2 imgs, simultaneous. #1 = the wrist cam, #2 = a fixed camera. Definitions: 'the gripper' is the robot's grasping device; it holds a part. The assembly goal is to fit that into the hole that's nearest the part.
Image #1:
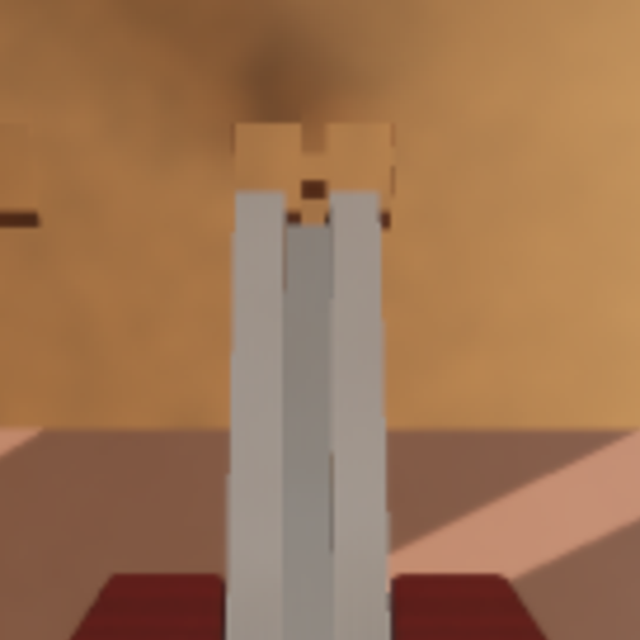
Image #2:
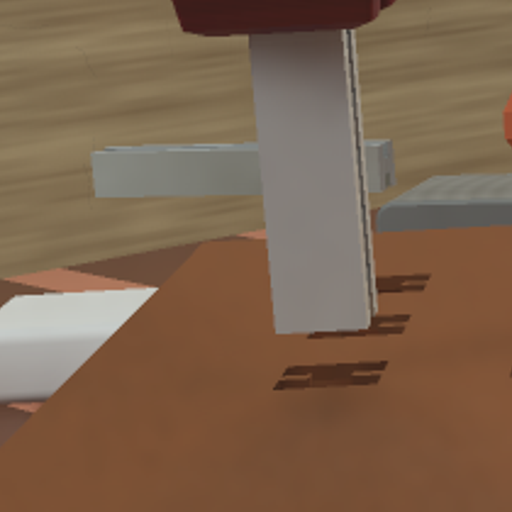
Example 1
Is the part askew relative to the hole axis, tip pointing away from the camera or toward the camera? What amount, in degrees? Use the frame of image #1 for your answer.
Away, 0.1°

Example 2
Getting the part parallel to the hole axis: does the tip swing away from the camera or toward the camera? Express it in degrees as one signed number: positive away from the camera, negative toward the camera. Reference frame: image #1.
-0.1

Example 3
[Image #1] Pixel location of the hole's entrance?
(313, 176)

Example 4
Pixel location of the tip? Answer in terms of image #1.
(306, 239)

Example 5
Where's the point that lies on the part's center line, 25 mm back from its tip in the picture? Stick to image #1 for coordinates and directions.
(307, 585)

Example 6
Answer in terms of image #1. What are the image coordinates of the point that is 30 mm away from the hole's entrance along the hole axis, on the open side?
(315, 584)

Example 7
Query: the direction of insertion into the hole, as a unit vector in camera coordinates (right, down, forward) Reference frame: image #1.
[0.00, -0.80, 0.59]

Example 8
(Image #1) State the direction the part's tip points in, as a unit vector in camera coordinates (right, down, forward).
[0.00, -0.80, 0.60]

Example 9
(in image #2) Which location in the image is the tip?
(327, 322)

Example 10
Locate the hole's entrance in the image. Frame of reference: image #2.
(331, 375)

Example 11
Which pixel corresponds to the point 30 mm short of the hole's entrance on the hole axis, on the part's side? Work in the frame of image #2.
(303, 63)

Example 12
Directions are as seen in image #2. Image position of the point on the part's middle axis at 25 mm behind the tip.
(304, 61)

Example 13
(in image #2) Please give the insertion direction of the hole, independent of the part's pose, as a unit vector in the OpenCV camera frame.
[0.05, 0.98, 0.22]

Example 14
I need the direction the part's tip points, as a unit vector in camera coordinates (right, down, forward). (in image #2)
[0.05, 0.98, 0.22]

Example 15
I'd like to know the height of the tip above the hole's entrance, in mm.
5 mm

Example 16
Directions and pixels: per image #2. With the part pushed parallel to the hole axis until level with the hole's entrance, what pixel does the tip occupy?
(332, 374)

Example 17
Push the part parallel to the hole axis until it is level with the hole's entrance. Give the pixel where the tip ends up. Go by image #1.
(306, 176)
